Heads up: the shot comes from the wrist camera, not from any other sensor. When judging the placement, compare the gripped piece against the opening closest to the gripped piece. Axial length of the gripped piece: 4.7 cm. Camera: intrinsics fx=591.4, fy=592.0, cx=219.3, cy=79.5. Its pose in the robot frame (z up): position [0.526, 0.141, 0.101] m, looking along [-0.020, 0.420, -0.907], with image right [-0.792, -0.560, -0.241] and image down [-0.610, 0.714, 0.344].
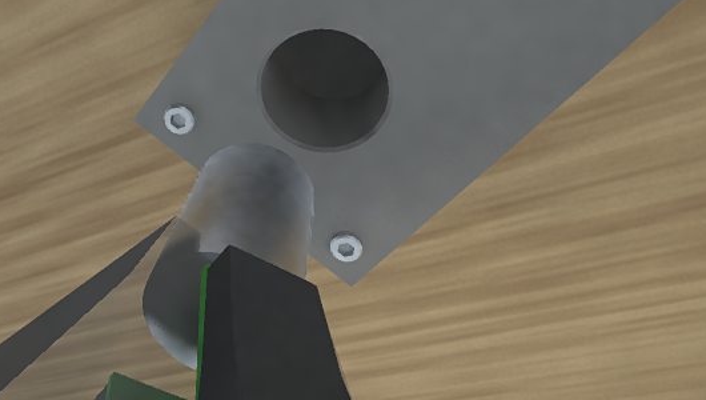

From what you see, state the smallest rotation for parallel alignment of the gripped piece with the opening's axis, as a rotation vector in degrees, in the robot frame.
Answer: [0, 2, 0]
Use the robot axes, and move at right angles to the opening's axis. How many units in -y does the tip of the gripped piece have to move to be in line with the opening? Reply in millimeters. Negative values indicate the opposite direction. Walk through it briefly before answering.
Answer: Move right ≈ 4.6 mm, along [-0.92, -0.38, 0.00]
Move away from the camera ≈ -11.8 mm, along [-0.38, 0.92, 0.00]
y: 4.6 × -0.38 + -11.8 × 0.92 = -12.6 mm
Answer: +12.6
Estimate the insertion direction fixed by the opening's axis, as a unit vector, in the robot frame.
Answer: [0.00, 0.00, -1.00]
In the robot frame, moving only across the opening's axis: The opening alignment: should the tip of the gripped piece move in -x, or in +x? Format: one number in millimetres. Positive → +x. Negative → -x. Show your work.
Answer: Move right ≈ 4.6 mm, along [-0.92, -0.38, 0.00]
Move away from the camera ≈ -11.8 mm, along [-0.38, 0.92, 0.00]
x: 4.6 × -0.92 + -11.8 × -0.38 = 0.3 mm
Answer: +0.3
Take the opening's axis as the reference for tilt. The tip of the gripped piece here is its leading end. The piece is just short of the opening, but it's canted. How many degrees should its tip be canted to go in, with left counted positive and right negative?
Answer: -2°
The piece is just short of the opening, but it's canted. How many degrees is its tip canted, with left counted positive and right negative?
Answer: +2°
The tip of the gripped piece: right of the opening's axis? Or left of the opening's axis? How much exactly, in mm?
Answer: 4.6 mm left
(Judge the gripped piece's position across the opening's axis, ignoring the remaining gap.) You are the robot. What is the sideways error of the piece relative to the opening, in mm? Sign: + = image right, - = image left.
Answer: -4.6 mm
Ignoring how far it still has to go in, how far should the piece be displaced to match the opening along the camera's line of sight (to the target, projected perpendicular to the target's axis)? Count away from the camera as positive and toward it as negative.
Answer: -11.8 mm
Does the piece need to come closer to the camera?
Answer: Yes.
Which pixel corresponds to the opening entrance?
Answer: [322, 91]
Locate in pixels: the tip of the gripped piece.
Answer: [255, 193]
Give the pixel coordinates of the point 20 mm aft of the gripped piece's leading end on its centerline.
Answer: [222, 303]
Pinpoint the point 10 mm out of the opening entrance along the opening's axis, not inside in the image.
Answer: [315, 121]
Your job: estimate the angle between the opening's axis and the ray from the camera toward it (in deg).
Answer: 22
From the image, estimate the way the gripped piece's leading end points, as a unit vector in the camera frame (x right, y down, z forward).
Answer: [0.22, -0.37, 0.90]
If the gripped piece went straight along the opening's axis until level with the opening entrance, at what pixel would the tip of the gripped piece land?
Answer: [269, 154]
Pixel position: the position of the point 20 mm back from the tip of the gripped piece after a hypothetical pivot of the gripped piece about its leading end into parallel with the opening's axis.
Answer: [217, 298]
